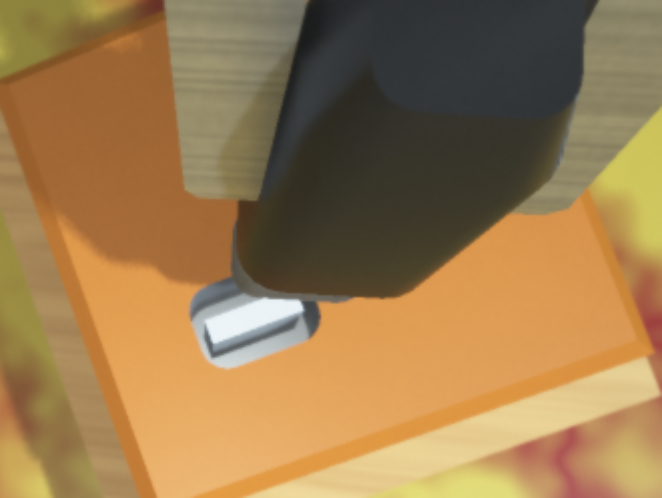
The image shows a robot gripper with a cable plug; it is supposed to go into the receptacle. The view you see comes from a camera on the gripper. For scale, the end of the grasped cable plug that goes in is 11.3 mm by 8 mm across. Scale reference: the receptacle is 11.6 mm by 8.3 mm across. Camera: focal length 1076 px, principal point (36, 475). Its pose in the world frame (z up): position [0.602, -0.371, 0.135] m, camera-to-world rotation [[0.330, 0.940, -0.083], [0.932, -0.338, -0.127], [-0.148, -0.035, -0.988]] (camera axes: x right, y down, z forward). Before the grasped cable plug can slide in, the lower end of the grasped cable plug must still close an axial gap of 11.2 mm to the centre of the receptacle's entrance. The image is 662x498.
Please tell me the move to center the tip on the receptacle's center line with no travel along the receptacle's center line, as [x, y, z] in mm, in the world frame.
[1.7, -3.8, 0.0]
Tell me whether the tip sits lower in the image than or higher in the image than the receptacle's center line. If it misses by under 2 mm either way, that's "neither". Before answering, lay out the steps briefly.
Tip at (298, 254), receptacle at (254, 313)
Gap along the axis ≈ 11.2 mm
Pushed straight in, it lands at (287, 283)
Its miss has a component of 29.9 px up in the image
Scale that way ≈ 10.52 px/mm
Offset = 29.9 / 10.52 = 2.8 mm
Answer: Higher
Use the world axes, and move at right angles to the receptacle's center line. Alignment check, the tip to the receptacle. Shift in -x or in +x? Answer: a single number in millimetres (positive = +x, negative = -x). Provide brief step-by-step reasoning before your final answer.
Move right ≈ -3.1 mm, along [0.33, 0.94, 0.00]
Move down in the image ≈ 2.8 mm, along [0.94, -0.33, 0.00]
x: -3.1 × 0.33 + 2.8 × 0.94 = 1.6 mm
Answer: +1.6
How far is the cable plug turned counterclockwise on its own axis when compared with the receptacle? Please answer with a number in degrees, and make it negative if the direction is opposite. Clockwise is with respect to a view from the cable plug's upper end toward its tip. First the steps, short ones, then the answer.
Across its tip, its midline runs from (231, 250) to (365, 259)
Matched to the receptacle, that would run from (235, 276) to (360, 233)
So it's rolled about 23° clockwise
Answer: -23
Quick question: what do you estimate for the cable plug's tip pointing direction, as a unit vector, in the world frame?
[0.02, -0.16, -0.99]
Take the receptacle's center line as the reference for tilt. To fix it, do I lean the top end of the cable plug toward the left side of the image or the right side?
Left side
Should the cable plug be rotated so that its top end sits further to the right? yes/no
no
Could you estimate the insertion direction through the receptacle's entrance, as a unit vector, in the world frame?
[0.00, 0.00, -1.00]
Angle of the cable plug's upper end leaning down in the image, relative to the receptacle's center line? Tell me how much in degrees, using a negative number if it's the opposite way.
-4
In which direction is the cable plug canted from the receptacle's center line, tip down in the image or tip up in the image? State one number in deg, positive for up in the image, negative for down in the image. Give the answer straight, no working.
-4
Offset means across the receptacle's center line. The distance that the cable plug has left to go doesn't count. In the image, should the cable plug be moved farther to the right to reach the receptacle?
No
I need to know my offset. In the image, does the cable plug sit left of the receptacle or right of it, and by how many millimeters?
Right of it, 3.1 mm
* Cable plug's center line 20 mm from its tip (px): (370, 161)
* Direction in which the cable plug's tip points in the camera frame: [0.01, 0.10, 0.99]
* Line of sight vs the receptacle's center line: 11 degrees
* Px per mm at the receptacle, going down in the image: 10.5
